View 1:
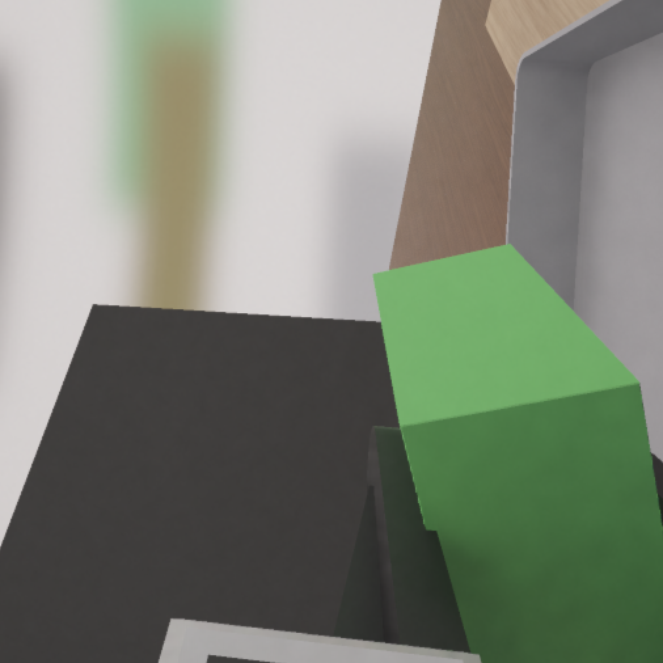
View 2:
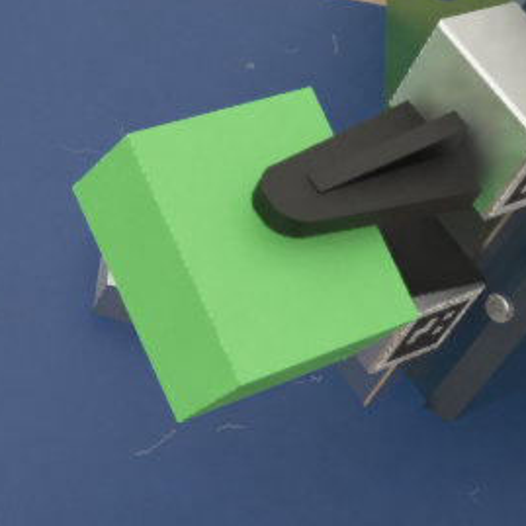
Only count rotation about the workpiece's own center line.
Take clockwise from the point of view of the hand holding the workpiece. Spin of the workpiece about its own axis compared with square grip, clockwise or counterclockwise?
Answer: Counterclockwise
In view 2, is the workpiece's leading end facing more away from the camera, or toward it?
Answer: Toward
